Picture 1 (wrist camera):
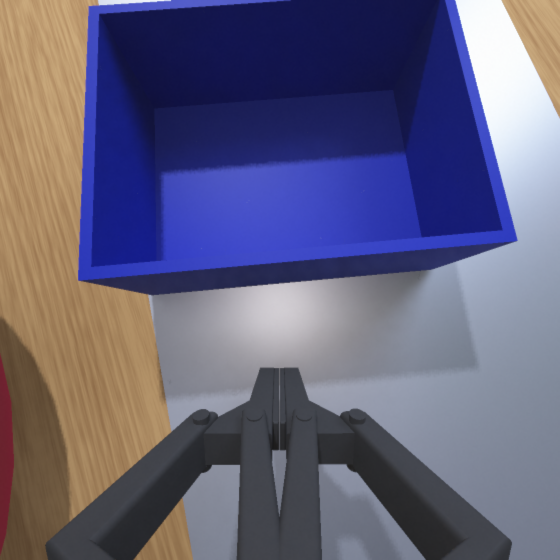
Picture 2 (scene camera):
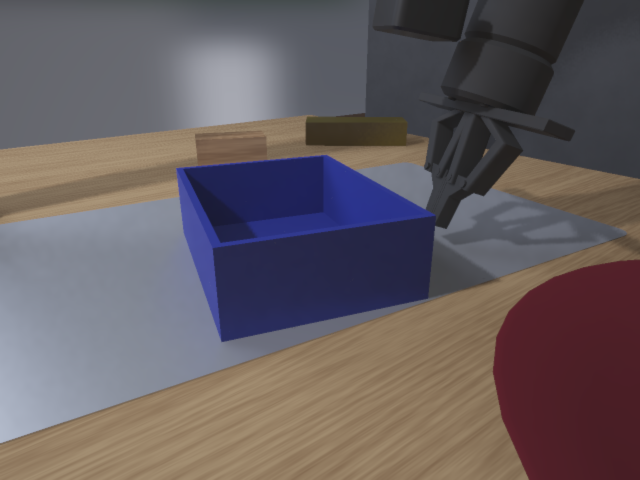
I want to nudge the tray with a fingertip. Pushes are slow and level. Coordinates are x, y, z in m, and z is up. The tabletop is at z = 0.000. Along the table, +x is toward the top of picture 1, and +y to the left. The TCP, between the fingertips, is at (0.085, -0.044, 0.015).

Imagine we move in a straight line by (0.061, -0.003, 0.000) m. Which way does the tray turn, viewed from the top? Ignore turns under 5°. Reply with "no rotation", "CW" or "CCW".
no rotation

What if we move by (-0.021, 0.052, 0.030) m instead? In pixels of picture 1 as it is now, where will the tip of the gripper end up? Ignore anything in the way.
(92, 481)

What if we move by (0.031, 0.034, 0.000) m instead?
(199, 302)

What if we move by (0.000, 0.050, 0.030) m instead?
(108, 401)

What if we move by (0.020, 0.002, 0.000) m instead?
(274, 329)

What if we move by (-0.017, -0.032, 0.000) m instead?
(360, 421)
